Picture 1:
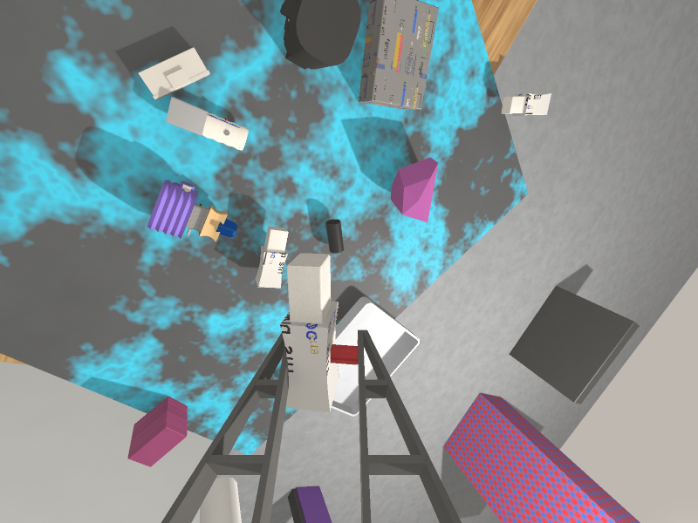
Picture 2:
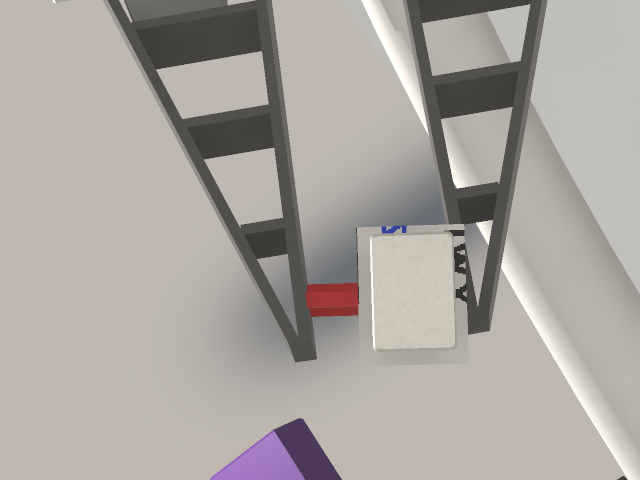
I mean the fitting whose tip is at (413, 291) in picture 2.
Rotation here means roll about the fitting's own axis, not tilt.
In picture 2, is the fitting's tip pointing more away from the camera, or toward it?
Toward

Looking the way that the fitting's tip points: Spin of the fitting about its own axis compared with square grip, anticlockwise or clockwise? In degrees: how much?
8 degrees anticlockwise
